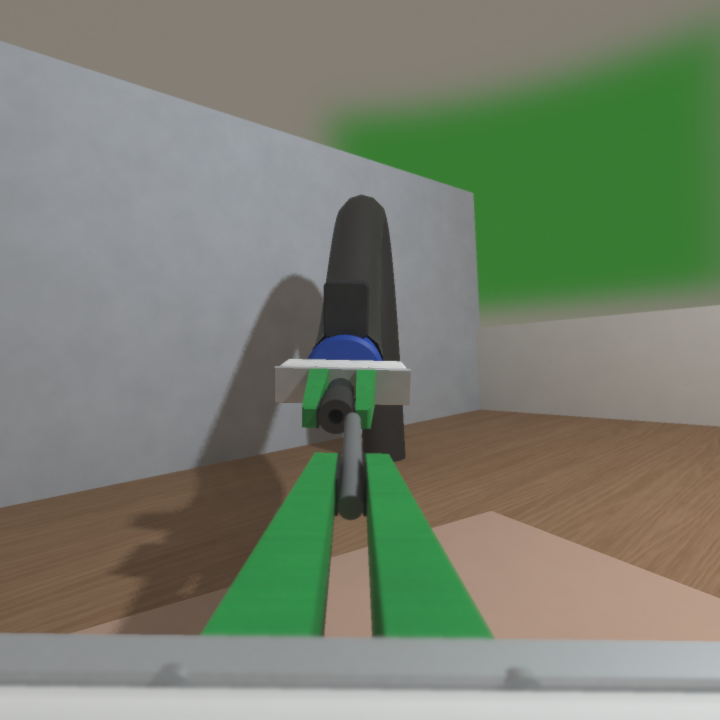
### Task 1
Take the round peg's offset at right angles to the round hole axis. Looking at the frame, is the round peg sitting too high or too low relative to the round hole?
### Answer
Too high
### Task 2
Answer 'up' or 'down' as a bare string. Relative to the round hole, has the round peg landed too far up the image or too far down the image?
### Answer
up
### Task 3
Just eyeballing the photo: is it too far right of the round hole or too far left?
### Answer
It's too far right.
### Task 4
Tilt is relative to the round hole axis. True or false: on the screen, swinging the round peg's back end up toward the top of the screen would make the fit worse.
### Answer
False
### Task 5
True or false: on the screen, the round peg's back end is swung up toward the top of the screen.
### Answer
False
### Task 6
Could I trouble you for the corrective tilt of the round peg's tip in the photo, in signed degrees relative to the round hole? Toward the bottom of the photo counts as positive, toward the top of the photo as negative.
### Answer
+2.1°
